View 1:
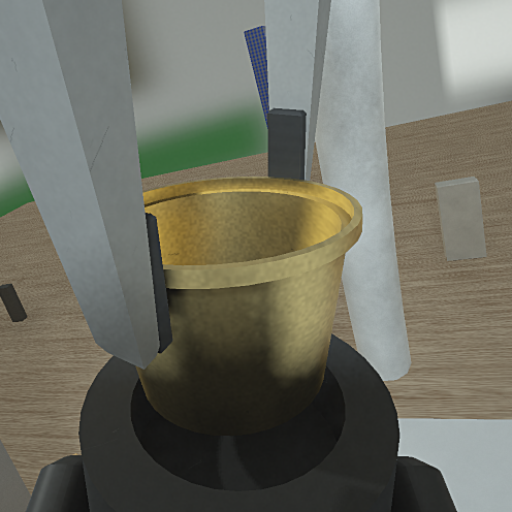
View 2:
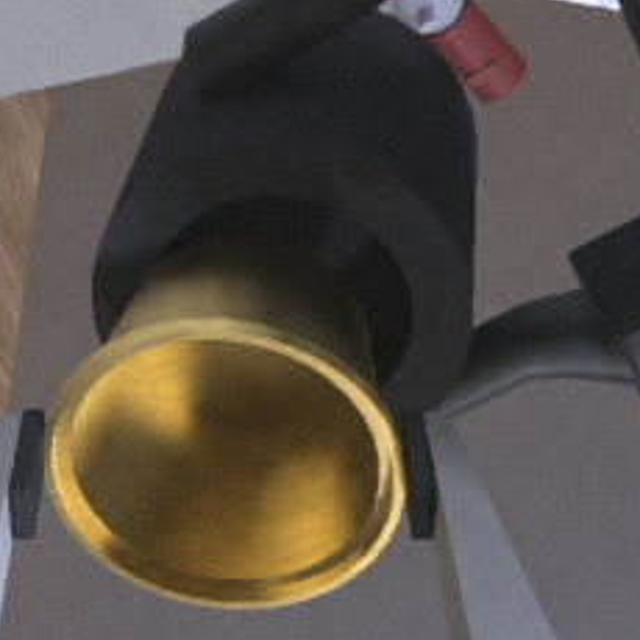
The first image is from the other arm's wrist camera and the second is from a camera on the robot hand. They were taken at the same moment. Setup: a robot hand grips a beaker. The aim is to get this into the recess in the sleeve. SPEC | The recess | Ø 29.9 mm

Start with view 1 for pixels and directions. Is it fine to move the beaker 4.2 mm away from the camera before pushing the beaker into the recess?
Not yet. That move goes the wrong way. Swing the beaker's tail end 3 deg right, pivoting on its leading end. Shift the beaker 4.2 mm towards the camera. Then push it straight in.
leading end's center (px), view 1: [232, 362]
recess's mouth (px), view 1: [236, 391]
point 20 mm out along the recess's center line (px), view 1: [234, 263]
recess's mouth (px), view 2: [279, 313]
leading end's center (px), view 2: [247, 338]
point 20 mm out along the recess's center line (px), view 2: [257, 416]
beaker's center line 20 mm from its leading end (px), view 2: [226, 451]
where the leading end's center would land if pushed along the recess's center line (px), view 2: [249, 330]
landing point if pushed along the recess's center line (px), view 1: [232, 371]
